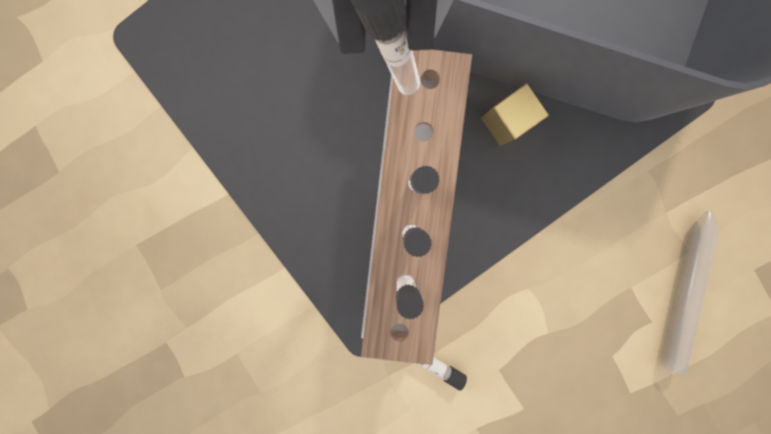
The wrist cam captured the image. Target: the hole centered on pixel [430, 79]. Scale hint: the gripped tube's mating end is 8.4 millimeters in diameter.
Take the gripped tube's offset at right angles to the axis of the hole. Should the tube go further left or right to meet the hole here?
right
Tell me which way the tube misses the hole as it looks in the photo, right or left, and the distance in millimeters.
Left, 8 millimeters
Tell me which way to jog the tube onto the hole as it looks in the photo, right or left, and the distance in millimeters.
Right, 8 millimeters
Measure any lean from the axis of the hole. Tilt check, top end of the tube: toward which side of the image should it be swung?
Right
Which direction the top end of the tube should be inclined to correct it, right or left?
It should be inclined to the right.
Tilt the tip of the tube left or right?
Left
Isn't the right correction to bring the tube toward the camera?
No
